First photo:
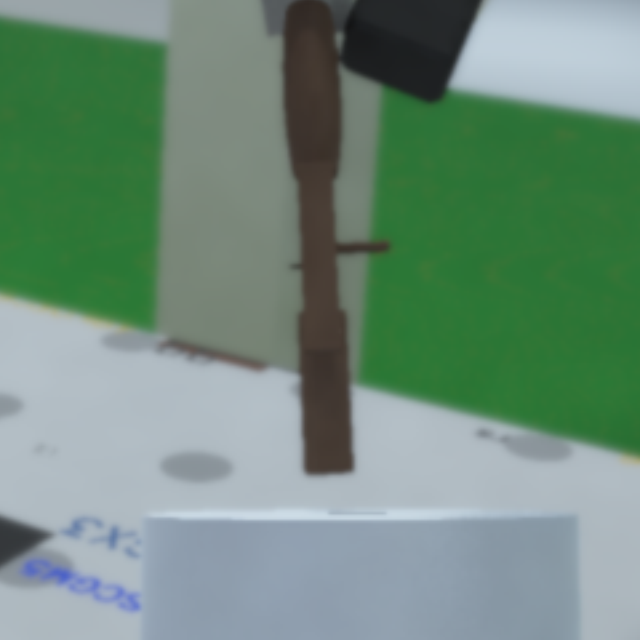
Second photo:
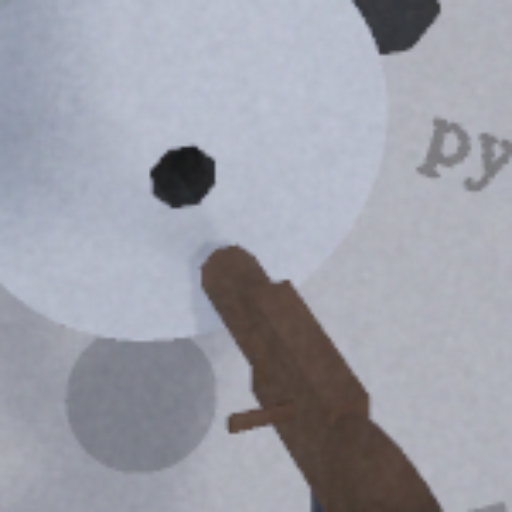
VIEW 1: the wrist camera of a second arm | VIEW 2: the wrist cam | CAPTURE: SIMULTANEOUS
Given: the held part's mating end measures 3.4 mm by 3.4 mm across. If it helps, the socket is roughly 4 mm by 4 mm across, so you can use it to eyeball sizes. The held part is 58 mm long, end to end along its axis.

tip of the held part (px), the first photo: [329, 473]
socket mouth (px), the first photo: [355, 512]
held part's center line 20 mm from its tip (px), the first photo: [316, 185]
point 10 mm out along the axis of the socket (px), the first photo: [354, 355]
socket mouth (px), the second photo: [183, 177]
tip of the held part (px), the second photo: [227, 270]
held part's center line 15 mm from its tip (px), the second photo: [312, 400]
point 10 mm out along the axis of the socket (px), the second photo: [226, 244]
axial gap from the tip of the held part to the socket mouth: 2.5 mm
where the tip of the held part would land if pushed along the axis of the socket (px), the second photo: [216, 253]
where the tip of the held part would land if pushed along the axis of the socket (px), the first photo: [329, 511]

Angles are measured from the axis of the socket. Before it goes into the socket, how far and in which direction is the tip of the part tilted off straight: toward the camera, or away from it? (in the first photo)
4° toward the camera

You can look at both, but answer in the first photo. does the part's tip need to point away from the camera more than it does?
yes

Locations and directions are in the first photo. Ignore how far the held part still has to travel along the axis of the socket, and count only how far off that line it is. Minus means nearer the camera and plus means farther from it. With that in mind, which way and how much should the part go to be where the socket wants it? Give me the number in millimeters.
-5.5 mm

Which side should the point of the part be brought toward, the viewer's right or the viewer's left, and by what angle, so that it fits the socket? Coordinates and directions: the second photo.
The viewer's right, 3°

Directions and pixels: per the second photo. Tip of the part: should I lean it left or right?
Right.
